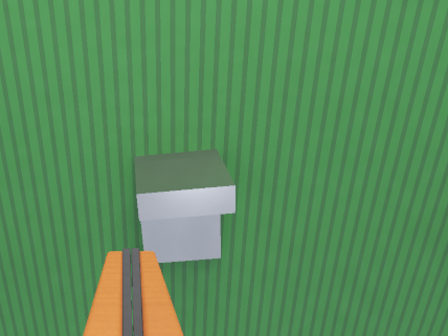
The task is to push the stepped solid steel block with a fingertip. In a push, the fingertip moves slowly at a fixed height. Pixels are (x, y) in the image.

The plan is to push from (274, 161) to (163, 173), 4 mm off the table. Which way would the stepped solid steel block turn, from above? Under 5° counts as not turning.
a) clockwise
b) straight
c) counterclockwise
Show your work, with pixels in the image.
In the image, it goes mostly left.
The center of mass is at (180, 199). Projected to the push's height, it's at (178, 189).
The push's line passes above the center of mass.
Pushing left, above the center of mass, turns it counterclockwise.
Answer: c
